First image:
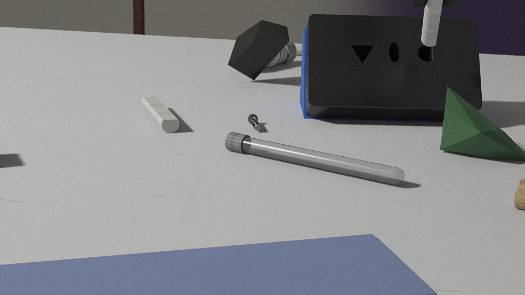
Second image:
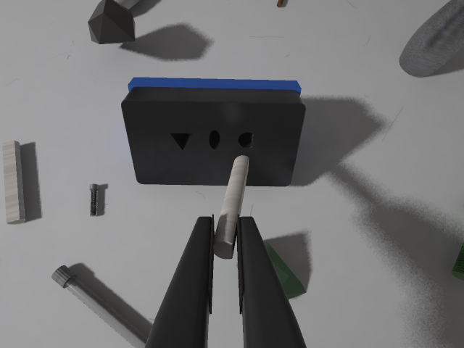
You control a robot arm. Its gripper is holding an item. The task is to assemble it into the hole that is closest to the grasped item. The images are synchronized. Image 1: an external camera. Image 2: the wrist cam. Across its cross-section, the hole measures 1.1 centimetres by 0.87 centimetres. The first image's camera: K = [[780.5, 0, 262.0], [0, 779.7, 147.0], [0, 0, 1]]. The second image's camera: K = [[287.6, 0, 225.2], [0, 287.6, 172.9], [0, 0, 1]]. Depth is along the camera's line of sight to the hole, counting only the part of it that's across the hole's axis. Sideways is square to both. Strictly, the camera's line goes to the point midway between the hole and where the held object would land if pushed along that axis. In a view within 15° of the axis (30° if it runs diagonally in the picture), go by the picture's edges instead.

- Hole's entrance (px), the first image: (426, 53)
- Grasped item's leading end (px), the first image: (430, 39)
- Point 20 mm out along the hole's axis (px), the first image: (434, 39)
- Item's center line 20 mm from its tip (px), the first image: (432, 23)
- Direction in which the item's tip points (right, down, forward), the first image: [0.14, 0.31, 0.94]
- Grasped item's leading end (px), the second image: (243, 163)
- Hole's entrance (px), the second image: (247, 140)
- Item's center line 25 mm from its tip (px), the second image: (237, 190)
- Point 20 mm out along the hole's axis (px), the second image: (249, 158)
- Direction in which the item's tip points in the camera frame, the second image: [0.16, -0.57, 0.81]
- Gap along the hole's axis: 23.5 mm
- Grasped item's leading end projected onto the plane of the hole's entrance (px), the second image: (241, 141)
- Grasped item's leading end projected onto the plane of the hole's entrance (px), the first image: (421, 54)

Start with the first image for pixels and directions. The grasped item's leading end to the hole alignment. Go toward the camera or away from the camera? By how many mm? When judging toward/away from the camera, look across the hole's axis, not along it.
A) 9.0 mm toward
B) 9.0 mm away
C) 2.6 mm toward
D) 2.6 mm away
D

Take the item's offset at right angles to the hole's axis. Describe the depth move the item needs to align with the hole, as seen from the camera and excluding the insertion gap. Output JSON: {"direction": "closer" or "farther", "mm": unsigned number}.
{"direction": "farther", "mm": 2.6}

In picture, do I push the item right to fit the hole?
Yes

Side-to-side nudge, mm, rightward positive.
2.5 mm
